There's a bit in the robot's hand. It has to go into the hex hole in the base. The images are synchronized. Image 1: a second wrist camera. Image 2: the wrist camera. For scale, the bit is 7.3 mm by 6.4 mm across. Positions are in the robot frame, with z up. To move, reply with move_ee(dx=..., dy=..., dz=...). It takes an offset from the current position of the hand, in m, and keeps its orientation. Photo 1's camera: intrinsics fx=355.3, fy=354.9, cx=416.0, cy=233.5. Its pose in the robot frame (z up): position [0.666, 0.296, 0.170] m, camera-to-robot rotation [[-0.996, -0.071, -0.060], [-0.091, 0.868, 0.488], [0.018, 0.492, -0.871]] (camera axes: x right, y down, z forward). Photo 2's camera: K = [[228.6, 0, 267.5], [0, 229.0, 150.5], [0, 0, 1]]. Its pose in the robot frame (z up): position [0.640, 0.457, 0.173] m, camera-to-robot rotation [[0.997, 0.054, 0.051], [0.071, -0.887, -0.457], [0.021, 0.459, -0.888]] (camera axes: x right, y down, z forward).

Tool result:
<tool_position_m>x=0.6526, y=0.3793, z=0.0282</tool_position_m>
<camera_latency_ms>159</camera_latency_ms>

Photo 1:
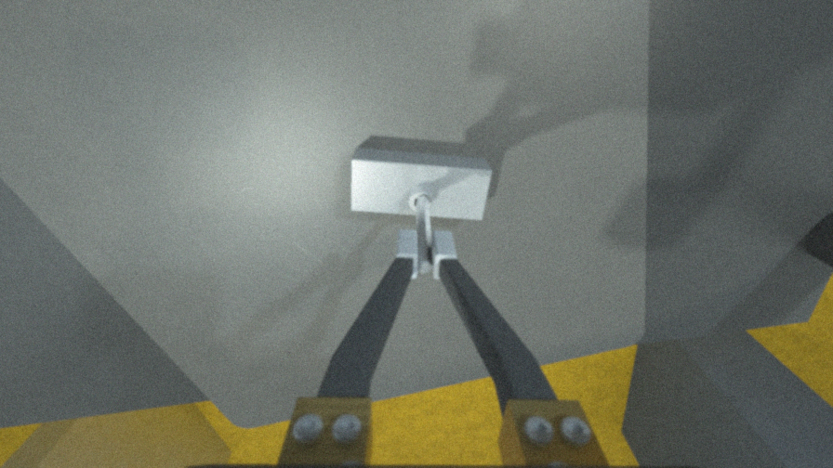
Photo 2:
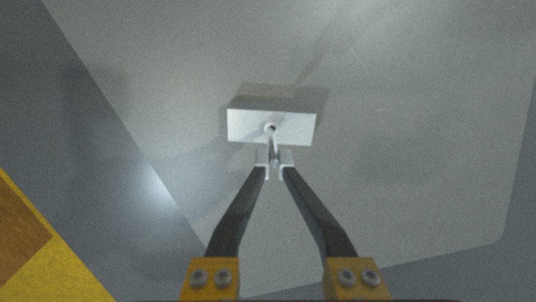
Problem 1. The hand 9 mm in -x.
move_ee(dx=-0.0090, dy=0.0000, dz=0.0000)
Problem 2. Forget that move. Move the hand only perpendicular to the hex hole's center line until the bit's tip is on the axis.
move_ee(dx=0.0009, dy=0.0015, dz=0.0000)
